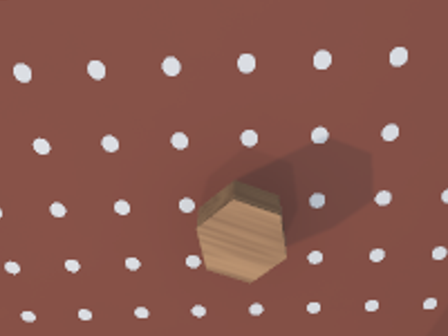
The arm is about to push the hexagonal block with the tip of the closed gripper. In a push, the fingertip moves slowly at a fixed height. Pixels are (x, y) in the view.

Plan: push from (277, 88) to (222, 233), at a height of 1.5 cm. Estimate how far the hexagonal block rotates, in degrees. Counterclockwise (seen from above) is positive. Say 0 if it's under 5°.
35
